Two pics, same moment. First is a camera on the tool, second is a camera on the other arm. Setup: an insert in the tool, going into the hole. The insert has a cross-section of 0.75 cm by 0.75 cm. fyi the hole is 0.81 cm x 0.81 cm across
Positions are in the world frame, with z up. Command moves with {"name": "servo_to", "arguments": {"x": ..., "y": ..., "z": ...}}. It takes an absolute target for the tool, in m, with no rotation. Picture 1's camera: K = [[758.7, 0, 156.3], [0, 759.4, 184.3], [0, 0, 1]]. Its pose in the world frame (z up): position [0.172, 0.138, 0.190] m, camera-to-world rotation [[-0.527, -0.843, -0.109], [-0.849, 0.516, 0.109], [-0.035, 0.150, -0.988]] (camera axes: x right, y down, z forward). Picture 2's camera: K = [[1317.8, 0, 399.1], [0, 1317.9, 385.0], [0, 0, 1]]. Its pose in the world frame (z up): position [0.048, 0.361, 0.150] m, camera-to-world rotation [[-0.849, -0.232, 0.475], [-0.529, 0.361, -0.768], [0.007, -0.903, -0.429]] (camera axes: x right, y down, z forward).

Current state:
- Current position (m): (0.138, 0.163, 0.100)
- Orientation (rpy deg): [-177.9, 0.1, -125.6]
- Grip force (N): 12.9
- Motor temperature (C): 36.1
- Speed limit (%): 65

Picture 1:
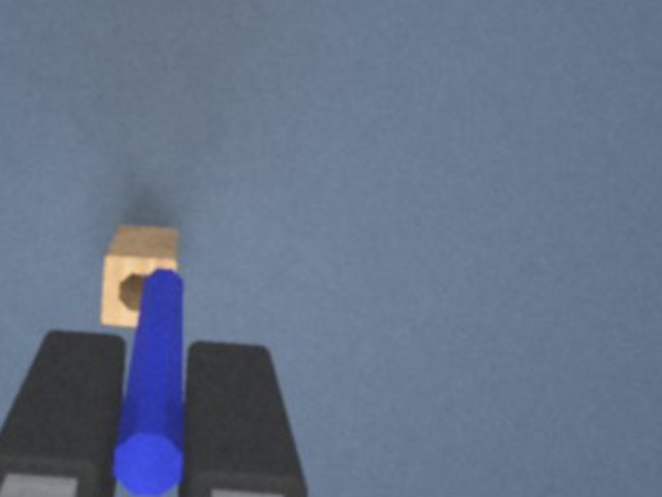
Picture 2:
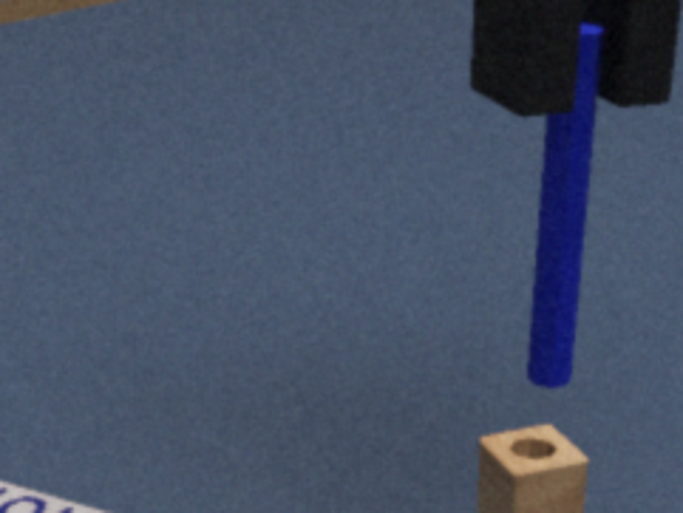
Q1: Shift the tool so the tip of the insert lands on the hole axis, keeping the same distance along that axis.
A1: {"name": "servo_to", "arguments": {"x": 0.137, "y": 0.170, "z": 0.100}}
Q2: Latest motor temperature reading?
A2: 36.1 C
